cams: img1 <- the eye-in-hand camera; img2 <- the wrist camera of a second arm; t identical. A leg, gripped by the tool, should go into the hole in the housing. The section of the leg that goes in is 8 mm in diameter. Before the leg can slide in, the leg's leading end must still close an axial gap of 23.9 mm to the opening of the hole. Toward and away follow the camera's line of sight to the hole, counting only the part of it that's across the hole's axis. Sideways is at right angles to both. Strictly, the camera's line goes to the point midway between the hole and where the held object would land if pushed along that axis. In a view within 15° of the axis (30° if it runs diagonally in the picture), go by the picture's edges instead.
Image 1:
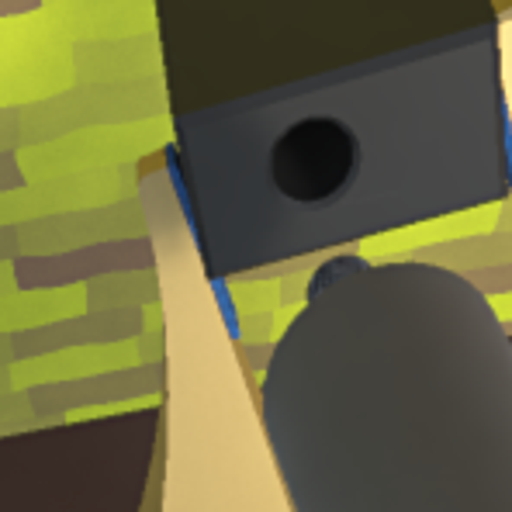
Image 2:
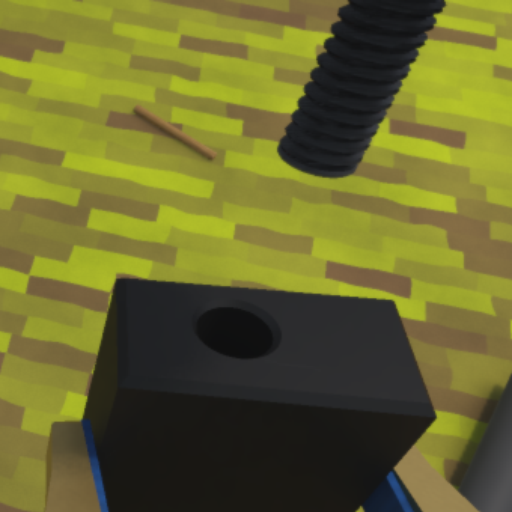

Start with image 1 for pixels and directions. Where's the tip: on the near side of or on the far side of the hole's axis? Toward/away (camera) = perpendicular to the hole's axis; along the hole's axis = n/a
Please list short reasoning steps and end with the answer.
Image 1: tip at (340, 289), hole at (313, 164)
Image 2: tip at (315, 159), hole at (236, 327)
Let g be the gap along the axis, d the offset away from image 1's camera, and s the offset to the right in image 1
s ≈ -0.2 mm
In image 1 it looks 12.6 mm out along the axis: 0.47 g + 0.88 d = 12.6
In image 2 it looks 17.6 mm out along the axis: 0.77 g - 0.57 d + 0.28 s = 17.6
Solving: g = 24.0 mm, d = 1.5 mm
So: Far side

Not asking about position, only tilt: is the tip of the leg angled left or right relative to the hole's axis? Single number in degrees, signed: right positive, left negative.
-5

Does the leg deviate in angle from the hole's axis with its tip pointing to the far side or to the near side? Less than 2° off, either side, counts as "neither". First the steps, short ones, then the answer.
Tip at (340, 289)
30 mm back along its center line: (401, 427)
If it were straight, that would be at (380, 458)
The difference has a component of 21.1 px to the near side
At about 8.58 px/mm, that's 21.1 / 8.58 = 2.5 mm
Its rear end leans asin(2.5 / 30) = 5° that way, so its tip points to the far side
So: Far side
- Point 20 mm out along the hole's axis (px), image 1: (335, 257)
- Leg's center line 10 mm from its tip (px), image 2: (368, 51)
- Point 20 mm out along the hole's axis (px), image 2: (298, 186)
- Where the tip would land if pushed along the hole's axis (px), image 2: (236, 335)
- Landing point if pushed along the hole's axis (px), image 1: (314, 176)

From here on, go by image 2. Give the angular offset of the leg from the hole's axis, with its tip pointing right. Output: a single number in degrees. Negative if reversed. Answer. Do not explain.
-2

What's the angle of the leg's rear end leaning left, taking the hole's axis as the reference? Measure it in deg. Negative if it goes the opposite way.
-2

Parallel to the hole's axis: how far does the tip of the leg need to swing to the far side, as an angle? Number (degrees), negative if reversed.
6

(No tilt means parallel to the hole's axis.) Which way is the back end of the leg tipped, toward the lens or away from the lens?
Away from the lens
